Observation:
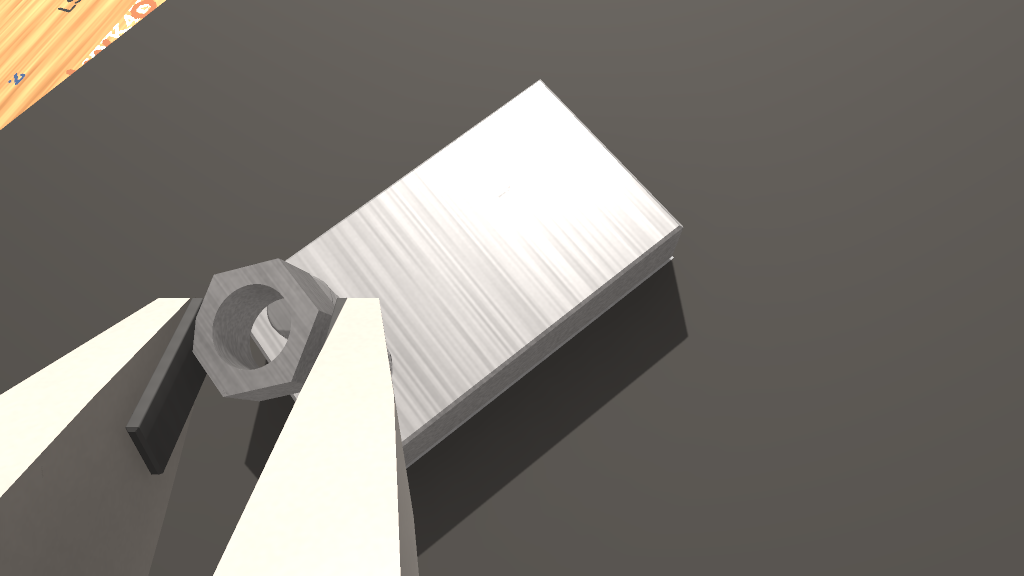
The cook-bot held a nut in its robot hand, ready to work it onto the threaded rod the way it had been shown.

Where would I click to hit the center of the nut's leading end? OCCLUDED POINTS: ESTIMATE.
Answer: x=285, y=336
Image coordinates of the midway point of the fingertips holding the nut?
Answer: x=277, y=320
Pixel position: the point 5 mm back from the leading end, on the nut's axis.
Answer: x=266, y=331
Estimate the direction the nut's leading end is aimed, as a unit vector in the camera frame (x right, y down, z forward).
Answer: [0.21, 0.22, 0.95]
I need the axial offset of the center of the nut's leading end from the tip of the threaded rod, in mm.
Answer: 3 mm
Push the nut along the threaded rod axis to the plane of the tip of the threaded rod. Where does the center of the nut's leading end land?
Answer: x=293, y=342
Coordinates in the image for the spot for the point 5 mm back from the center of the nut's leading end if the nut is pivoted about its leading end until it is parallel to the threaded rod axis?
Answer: x=271, y=326
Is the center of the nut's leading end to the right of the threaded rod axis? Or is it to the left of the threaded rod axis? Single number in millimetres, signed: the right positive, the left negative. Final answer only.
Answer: 0
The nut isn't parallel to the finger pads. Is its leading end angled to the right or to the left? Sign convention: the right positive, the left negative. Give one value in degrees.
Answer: 12.2
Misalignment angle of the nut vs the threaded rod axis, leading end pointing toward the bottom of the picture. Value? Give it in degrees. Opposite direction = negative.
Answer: -5.8
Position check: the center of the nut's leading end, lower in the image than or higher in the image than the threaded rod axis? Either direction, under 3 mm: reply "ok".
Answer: Lower
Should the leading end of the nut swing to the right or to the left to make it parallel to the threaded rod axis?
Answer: Left
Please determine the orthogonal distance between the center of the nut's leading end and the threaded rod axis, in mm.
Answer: 6 mm
